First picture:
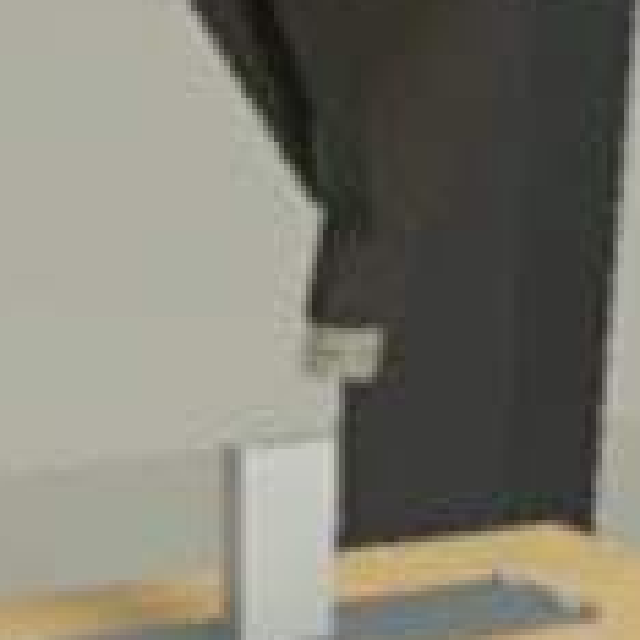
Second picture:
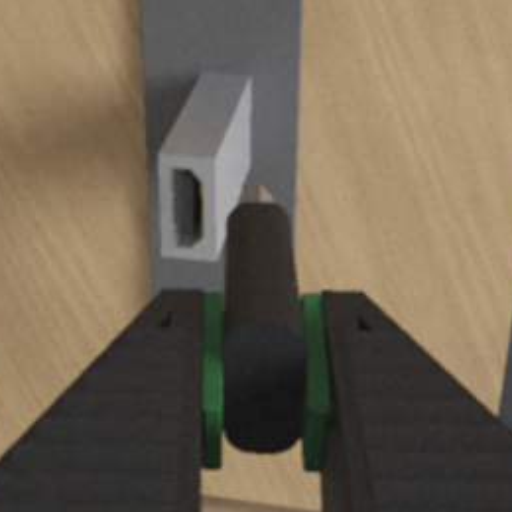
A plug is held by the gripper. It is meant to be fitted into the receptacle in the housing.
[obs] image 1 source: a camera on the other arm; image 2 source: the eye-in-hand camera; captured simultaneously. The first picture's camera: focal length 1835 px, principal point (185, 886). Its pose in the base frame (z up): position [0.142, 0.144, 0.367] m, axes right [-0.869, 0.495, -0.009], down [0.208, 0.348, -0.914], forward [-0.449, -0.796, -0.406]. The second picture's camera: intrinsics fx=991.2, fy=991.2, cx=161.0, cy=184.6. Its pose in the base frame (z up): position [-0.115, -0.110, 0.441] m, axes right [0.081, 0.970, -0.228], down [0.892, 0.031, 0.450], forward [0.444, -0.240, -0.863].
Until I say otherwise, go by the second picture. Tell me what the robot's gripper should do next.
Tilt the plug's back end 7° left and 8° farther from the camera, pivoting on its leading end. Move the plug 10.7 mm left and 8.7 mm farther from the camera. Then guide it straight in.
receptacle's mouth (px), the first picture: (277, 441)
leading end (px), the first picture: (338, 375)
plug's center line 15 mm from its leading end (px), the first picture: (355, 288)
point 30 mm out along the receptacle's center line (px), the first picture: (279, 269)
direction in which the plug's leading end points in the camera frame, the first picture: [-0.14, 0.86, 0.49]
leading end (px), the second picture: (256, 228)
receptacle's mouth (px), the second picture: (187, 209)
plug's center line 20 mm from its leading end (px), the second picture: (259, 295)
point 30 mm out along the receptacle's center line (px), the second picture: (142, 314)
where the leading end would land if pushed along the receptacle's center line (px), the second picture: (268, 187)
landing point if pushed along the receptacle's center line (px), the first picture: (337, 450)
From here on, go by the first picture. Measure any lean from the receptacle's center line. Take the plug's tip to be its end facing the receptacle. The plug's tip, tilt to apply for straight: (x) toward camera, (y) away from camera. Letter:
x
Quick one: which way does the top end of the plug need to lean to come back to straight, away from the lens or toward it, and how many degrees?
Away from the lens, 5°
